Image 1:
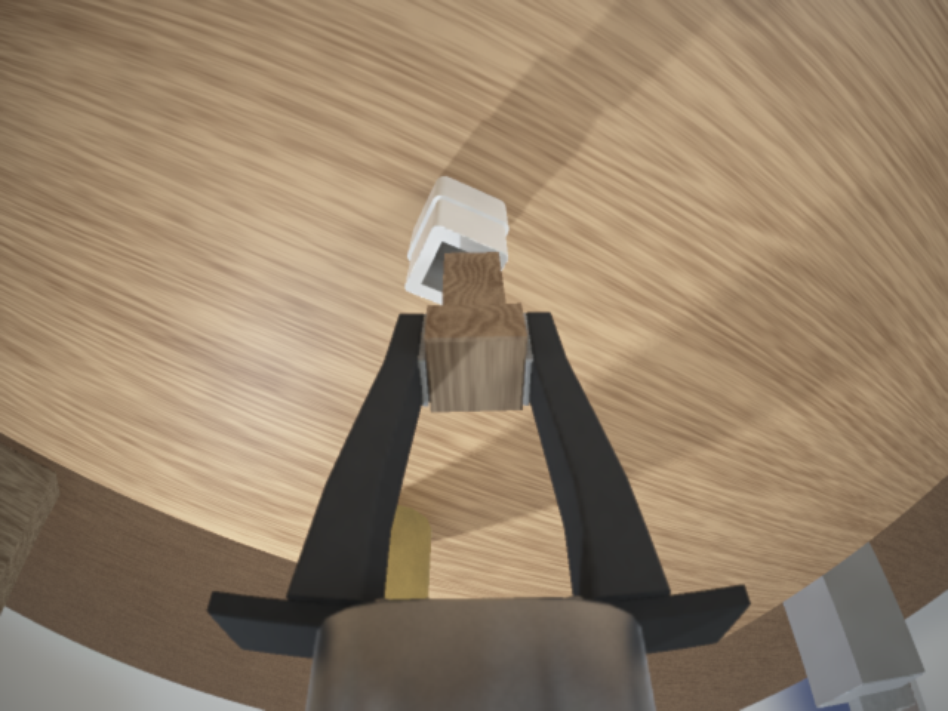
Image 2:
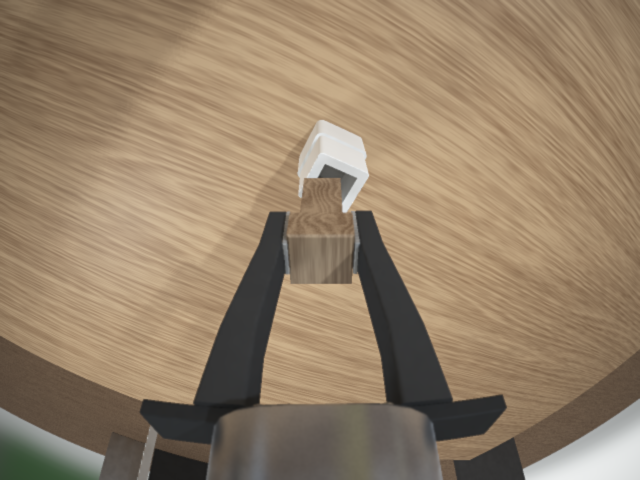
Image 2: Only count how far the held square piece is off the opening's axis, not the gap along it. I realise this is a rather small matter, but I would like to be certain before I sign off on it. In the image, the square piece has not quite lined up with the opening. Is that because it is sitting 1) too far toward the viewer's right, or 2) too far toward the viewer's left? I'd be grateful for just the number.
2
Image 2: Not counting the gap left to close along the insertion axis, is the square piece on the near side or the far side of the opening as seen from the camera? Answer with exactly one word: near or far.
far
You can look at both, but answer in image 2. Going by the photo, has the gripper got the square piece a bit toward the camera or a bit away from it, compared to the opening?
A bit away from the camera, 1.9 mm.
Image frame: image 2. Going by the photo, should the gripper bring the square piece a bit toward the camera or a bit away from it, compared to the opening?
A bit toward the camera, 1.9 mm.
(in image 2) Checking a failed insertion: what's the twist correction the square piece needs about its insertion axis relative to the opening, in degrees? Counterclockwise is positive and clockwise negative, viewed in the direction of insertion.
-26°
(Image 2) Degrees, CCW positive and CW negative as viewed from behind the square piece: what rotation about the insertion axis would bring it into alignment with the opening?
-26°
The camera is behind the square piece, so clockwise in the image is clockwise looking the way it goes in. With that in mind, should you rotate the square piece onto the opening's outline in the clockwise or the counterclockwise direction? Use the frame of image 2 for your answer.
Rotate it in the clockwise direction.
